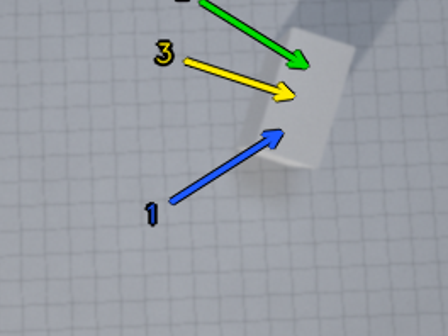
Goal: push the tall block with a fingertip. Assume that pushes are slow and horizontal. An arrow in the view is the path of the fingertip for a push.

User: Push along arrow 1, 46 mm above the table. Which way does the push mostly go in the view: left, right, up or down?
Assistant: right

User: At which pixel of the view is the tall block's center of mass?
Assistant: (289, 102)

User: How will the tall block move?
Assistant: It slides, and turns counterclockwise by about 15° (seen from above).
